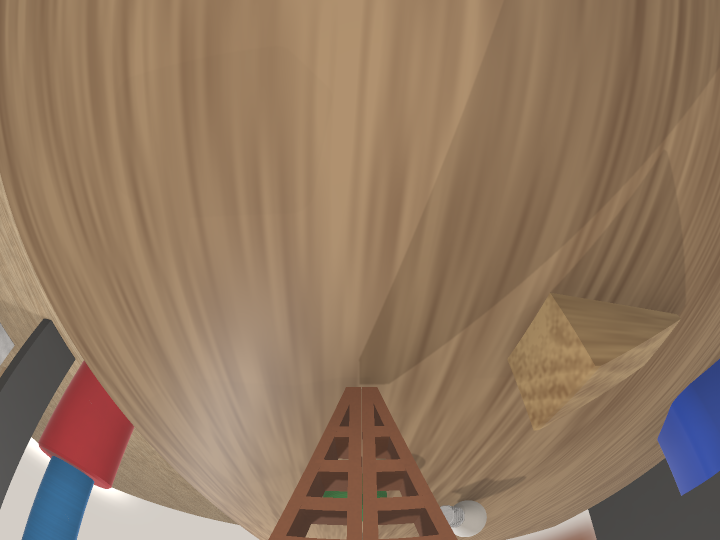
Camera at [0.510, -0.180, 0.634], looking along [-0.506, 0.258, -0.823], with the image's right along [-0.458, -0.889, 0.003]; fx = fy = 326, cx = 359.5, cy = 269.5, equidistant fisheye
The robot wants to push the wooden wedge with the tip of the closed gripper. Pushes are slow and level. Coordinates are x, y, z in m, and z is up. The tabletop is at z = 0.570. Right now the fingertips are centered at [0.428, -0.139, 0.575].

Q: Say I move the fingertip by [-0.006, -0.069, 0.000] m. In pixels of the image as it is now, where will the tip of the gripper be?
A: [567, 334]

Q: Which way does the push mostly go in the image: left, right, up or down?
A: right

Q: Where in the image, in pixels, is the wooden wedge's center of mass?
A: [602, 353]

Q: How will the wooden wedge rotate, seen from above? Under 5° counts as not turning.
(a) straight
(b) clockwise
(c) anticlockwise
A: b

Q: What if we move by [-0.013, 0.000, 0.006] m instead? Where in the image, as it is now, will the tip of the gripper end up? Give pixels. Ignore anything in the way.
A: [378, 430]
